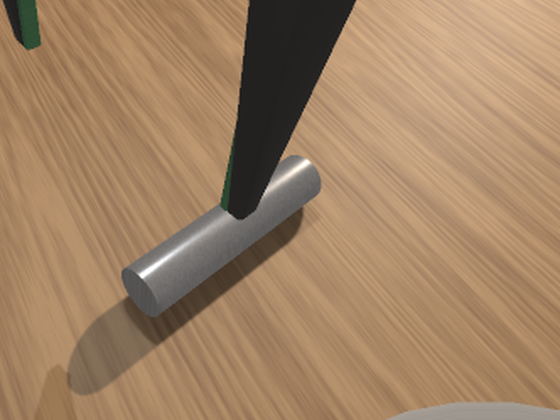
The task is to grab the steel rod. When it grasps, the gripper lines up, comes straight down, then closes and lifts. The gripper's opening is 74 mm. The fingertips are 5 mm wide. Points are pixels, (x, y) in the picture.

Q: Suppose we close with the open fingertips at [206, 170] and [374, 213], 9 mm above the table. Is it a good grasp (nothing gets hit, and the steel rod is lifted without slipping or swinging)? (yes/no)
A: no
